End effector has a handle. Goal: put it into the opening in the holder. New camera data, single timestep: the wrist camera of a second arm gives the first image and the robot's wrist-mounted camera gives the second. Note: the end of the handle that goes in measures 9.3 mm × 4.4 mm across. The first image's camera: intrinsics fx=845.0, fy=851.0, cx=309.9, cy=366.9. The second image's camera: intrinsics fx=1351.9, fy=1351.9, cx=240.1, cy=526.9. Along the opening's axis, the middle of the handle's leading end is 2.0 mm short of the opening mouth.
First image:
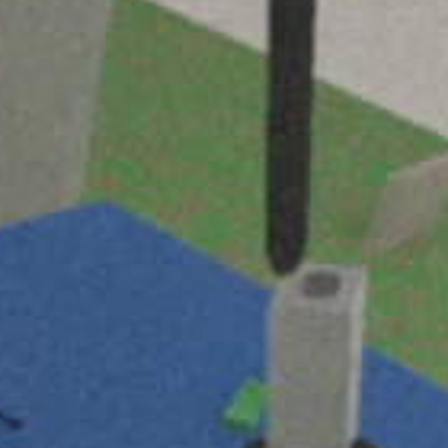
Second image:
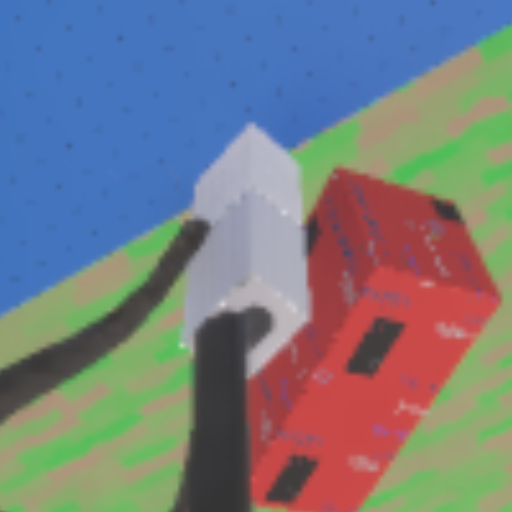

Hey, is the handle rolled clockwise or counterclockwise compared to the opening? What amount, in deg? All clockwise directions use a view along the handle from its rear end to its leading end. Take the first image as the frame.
21 degrees clockwise

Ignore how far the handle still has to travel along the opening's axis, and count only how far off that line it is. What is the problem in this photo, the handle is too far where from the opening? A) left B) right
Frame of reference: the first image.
A

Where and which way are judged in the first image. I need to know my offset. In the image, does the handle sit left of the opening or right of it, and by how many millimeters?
Left of it, 5.5 mm

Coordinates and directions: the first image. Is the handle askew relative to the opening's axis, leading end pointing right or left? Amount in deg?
0 degrees

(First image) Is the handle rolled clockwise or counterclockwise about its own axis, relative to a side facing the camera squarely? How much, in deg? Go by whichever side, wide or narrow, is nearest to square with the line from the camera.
31 degrees clockwise

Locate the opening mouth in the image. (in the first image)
(319, 284)

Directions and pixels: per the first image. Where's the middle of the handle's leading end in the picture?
(286, 270)

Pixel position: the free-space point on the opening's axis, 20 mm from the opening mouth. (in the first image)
(324, 161)

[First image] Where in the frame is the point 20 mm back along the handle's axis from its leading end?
(289, 145)

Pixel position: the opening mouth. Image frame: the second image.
(245, 332)

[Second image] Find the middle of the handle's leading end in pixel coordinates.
(220, 319)

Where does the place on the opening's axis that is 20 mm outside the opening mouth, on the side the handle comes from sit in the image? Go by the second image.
(245, 393)

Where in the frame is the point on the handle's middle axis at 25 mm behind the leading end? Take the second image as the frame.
(220, 394)

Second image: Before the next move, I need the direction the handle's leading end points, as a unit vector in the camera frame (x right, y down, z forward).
[-0.01, -0.58, 0.81]

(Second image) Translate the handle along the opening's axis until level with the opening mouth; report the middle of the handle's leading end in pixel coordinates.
(220, 314)

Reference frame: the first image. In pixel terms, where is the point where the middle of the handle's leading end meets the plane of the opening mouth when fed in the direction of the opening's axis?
(286, 281)
